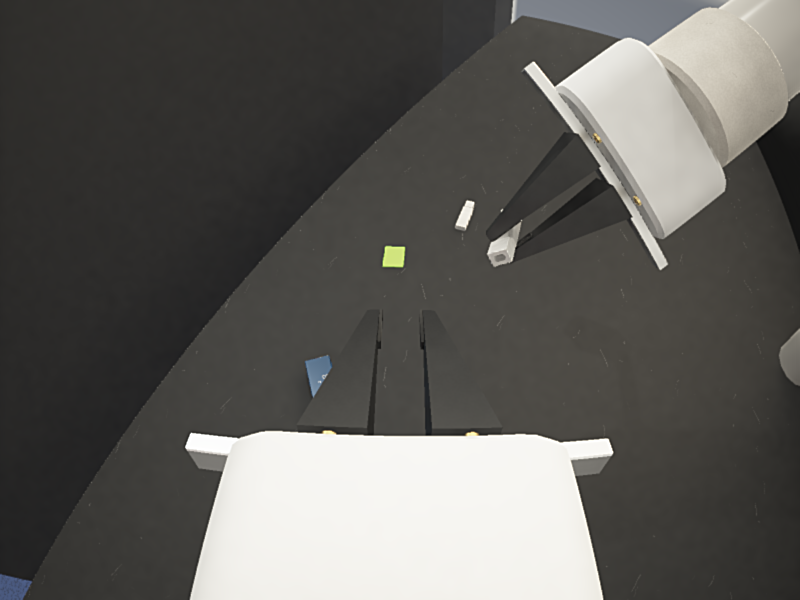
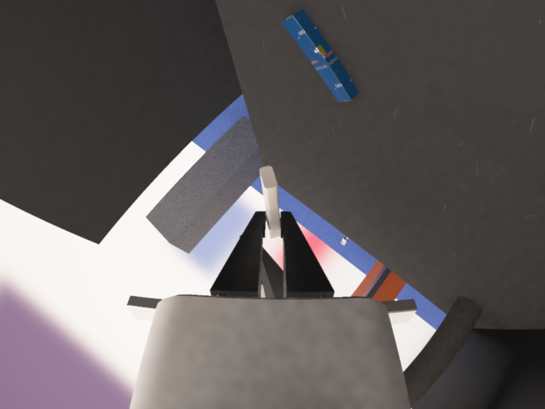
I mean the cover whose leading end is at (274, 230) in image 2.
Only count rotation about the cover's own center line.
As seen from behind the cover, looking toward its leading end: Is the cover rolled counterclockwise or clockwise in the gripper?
Counterclockwise
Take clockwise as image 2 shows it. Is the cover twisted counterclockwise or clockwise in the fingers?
Counterclockwise
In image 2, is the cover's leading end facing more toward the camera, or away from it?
Away
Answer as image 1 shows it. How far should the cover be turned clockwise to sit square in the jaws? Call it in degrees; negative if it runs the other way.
-14
